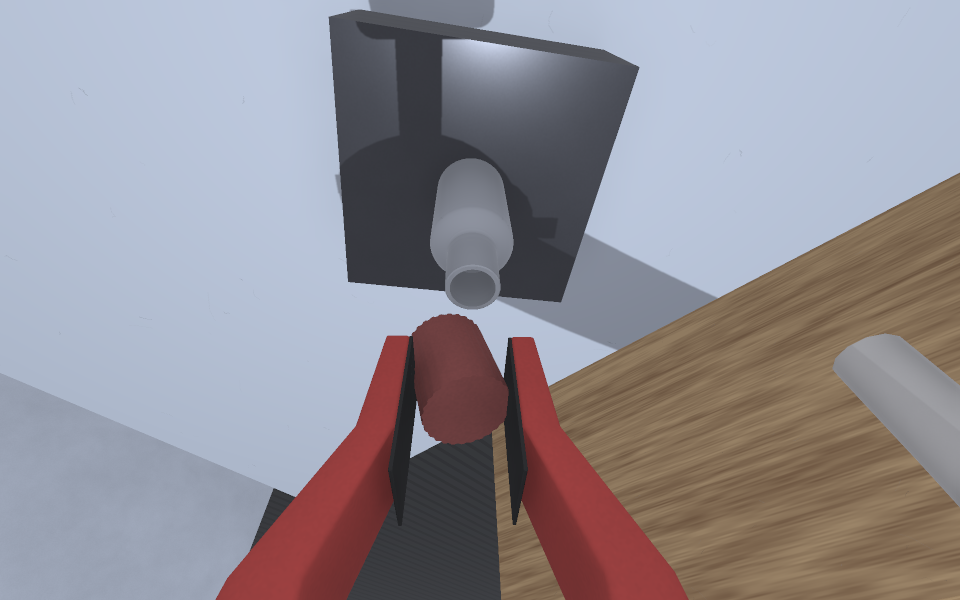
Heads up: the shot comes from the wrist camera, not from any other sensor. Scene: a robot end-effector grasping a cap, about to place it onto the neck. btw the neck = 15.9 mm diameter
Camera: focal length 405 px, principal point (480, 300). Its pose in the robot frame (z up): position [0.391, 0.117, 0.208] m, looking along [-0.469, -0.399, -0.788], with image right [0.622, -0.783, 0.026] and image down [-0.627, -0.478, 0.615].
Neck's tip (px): (472, 288)
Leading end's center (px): (445, 345)
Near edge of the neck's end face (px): (473, 265)
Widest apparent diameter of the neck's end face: 56 px
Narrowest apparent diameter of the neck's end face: 45 px
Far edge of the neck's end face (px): (471, 310)
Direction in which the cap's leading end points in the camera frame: [-0.27, -0.50, 0.82]
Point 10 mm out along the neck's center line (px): (473, 311)
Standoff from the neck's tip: 9.6 mm
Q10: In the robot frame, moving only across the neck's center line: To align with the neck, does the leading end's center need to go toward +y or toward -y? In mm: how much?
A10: 1.7 mm +y
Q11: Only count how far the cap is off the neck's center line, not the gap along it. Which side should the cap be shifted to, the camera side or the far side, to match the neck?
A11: The camera side, 13.2 mm.
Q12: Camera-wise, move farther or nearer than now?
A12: Nearer
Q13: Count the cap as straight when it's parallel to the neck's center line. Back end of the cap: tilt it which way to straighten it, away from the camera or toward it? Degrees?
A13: Away from the camera, 8°
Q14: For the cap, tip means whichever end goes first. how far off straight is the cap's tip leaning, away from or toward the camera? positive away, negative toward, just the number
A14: +8°
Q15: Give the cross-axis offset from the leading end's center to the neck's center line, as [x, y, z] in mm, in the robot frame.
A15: [15.0, 1.7, 0.0]
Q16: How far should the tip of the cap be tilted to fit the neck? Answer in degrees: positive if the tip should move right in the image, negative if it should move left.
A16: +14°
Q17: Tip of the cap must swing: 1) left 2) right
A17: 2
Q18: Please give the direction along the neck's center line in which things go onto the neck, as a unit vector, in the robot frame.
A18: [0.00, 0.00, -1.00]
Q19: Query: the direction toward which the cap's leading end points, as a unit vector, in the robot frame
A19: [-0.24, 0.12, -0.96]
